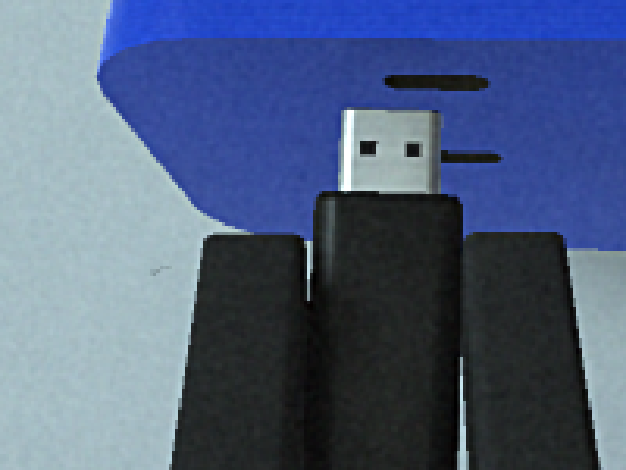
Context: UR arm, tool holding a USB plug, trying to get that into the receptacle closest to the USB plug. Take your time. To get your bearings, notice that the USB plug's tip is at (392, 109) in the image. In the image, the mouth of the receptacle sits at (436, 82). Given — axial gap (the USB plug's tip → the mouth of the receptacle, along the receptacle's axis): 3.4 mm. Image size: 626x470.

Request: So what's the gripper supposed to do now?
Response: Tilt the USB plug's rear end 12 deg toward the camera, pivoting on its tip. Turn it 8 deg counterclockwise, as seen from its rear end. Move the USB plug 3.6 mm right and 1.9 mm away from the camera. Then guide it straight in.
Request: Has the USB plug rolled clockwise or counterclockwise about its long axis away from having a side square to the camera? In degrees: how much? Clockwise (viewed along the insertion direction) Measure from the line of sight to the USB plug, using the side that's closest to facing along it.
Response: 1 deg counterclockwise
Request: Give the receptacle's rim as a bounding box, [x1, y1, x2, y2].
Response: [383, 74, 489, 90]
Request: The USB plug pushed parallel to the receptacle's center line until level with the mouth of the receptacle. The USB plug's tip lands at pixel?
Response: (394, 70)
